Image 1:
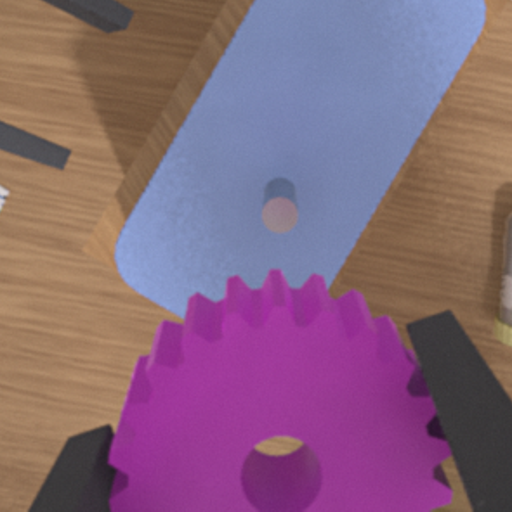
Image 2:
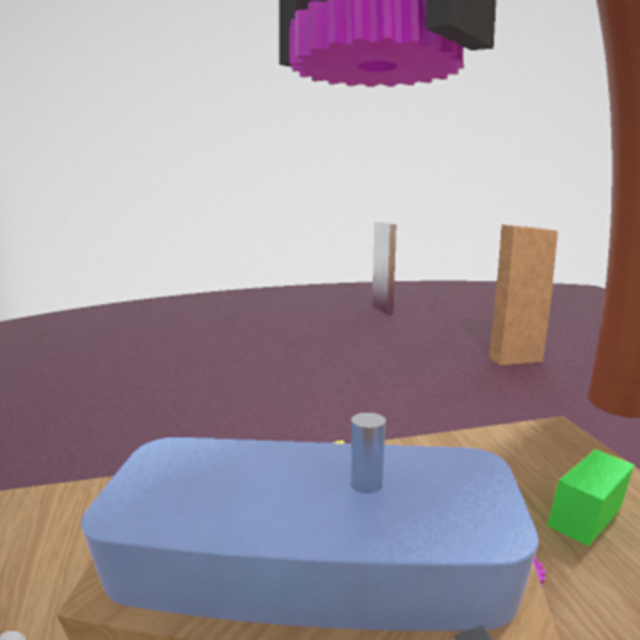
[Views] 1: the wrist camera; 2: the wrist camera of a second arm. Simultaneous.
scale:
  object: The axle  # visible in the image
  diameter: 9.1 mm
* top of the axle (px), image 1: (279, 215)
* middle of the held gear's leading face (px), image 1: (276, 419)
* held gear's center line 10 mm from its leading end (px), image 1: (280, 468)
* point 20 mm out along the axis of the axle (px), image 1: (279, 241)
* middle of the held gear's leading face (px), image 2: (377, 66)
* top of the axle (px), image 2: (368, 419)
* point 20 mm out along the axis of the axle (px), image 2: (370, 347)
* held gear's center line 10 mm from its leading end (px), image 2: (376, 29)
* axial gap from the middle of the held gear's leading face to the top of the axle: 90 mm
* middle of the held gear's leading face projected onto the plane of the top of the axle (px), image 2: (368, 419)
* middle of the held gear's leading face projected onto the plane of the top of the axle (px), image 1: (279, 215)
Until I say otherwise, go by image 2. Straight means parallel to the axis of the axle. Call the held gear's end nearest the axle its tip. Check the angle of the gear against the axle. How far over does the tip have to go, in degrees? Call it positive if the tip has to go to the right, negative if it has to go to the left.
-2°
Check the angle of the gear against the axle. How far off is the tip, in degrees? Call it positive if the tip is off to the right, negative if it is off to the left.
+2°
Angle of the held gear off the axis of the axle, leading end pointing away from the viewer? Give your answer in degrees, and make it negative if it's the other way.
-3
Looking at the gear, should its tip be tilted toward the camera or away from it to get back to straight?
away
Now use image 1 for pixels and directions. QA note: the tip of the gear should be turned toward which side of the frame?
Right
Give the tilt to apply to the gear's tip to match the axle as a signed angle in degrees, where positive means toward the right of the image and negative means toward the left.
+3°
